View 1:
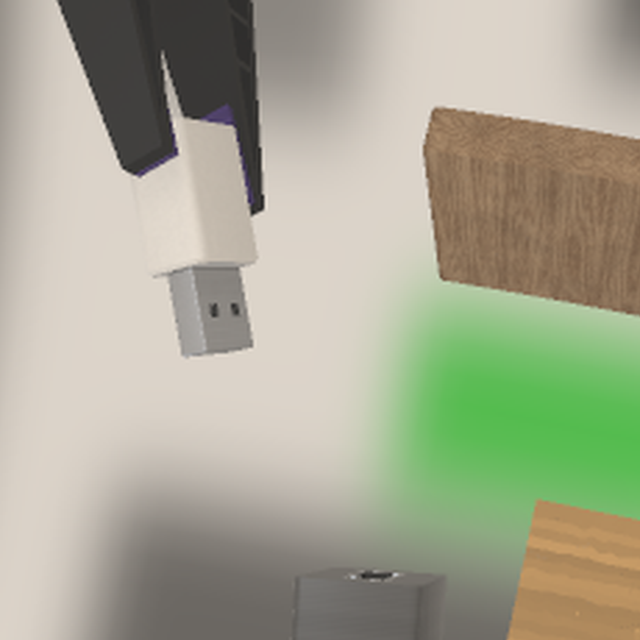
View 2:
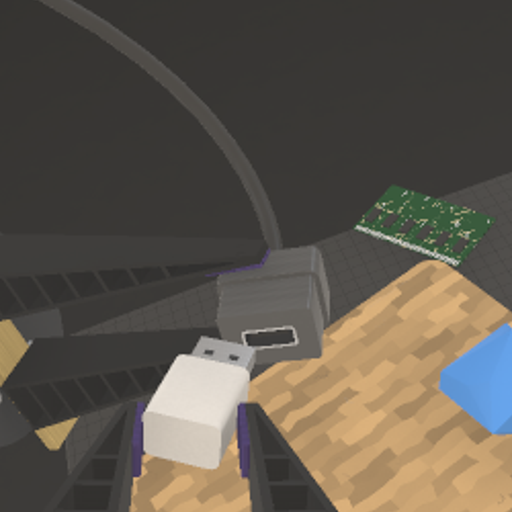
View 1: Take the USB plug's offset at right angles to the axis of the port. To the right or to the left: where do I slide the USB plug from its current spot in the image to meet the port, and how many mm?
To the right, 23.4 mm
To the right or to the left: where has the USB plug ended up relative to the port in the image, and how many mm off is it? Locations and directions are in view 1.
To the left, 23.4 mm
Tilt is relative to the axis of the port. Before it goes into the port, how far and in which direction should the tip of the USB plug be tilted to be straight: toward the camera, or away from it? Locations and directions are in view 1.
4° toward the camera
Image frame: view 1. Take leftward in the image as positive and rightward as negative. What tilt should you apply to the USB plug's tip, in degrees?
13°
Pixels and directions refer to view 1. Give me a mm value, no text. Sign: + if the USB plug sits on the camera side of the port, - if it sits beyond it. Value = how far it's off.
-4.7
